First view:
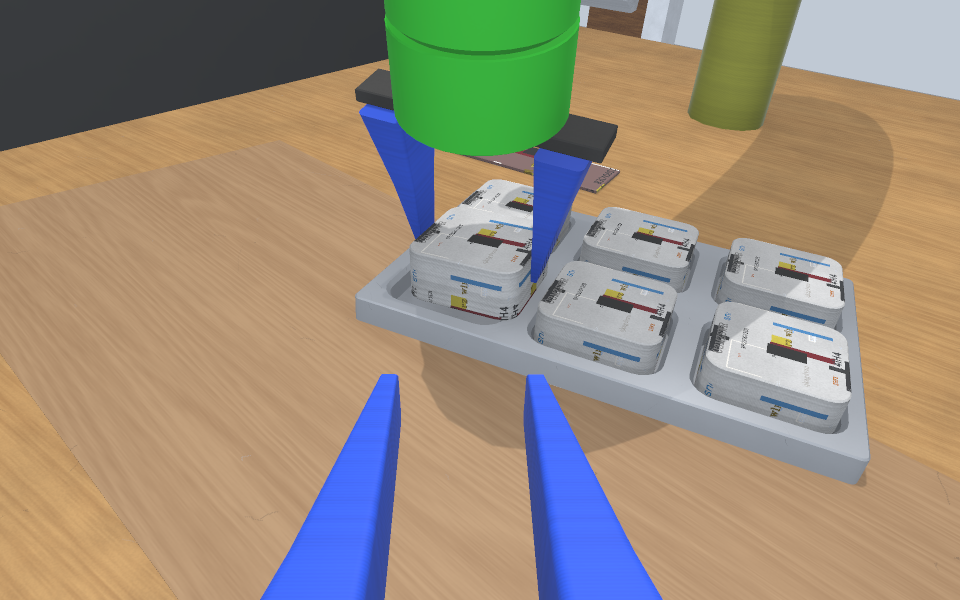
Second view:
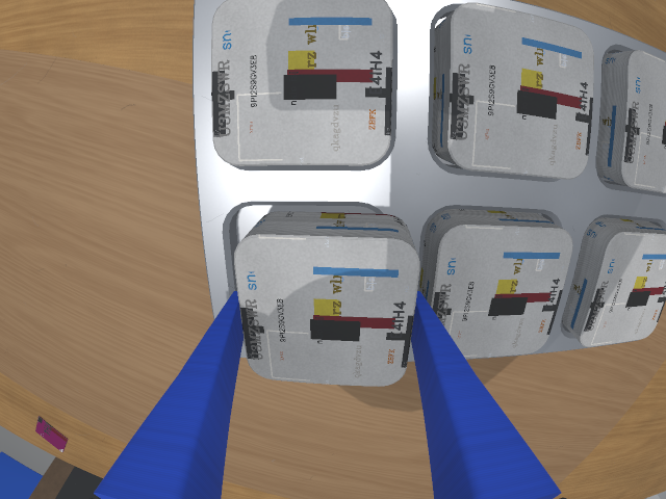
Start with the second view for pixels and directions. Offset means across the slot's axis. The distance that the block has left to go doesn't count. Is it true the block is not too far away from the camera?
Yes

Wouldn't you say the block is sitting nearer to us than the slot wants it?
Yes

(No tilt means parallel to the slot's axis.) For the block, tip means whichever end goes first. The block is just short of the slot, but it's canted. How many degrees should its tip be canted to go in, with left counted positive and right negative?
+3°

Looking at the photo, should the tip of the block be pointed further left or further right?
It should be pointed further left.

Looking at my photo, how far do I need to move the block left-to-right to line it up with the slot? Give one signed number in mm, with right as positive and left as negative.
-9.4 mm

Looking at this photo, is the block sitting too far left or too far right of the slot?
It's sitting too far right.

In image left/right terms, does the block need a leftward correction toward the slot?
Yes
